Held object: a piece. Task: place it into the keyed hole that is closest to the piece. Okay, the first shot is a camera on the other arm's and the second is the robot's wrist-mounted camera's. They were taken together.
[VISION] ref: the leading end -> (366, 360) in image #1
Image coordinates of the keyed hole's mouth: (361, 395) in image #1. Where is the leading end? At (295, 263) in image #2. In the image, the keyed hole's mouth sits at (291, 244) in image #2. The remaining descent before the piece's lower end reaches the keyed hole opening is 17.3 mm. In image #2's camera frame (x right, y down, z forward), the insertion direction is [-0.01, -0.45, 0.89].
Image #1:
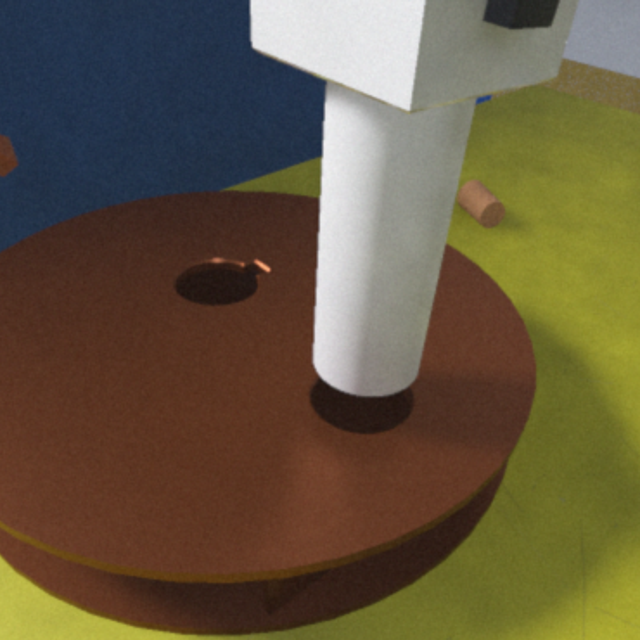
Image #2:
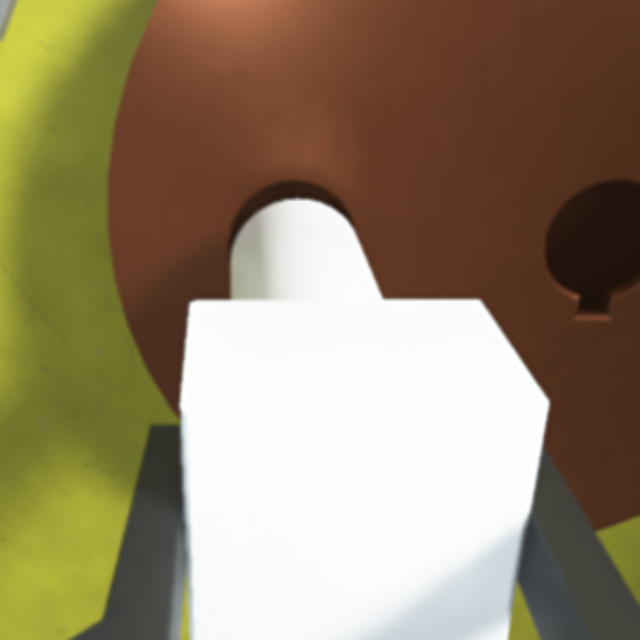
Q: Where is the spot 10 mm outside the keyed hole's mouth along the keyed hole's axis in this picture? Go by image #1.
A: (364, 376)
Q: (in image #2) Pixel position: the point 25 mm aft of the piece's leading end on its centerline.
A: (302, 294)
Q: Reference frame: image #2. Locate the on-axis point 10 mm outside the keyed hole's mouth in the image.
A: (293, 254)
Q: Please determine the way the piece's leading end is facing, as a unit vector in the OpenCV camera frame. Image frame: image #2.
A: [-0.02, -0.45, 0.89]
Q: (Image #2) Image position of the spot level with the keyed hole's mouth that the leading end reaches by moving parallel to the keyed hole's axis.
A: (291, 244)
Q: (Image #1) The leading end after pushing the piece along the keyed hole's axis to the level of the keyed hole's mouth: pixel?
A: (361, 395)
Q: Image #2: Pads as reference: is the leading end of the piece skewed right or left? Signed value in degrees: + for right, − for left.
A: -1
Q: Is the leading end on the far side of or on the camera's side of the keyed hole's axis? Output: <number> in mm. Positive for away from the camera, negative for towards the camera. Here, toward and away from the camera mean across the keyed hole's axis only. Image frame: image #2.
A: 0.0
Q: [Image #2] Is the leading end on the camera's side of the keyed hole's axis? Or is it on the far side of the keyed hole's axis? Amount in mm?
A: 0.0 mm
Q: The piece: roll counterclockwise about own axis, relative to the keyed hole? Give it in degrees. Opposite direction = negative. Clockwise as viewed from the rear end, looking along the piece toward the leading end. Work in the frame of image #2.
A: 0
